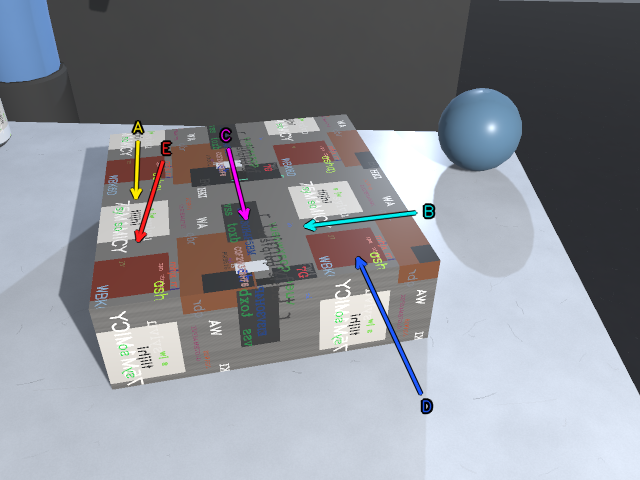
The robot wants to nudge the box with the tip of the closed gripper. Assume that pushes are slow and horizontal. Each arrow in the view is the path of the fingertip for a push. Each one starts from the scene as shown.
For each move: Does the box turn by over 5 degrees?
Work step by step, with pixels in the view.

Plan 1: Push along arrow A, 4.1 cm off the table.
Center of mass: [251, 225]
Path: [137, 141] to [135, 197]
Looking along the push, its line passes 7.3 cm right of the center of mass.
Pushing on the right turns it counterclockwise.
Answer: Yes.

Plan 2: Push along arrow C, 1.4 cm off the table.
Center of mass: [251, 225]
Path: [228, 149] to [245, 218]
Looking along the push, its line passes 0.1 cm right of the center of mass.
That leaves almost no lever to turn it.
Answer: No.

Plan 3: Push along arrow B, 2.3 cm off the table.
Center of mass: [251, 225]
Path: [415, 212] to [306, 226]
The line of the push goes through the center of mass.
That leaves almost no lever to turn it.
Answer: No.
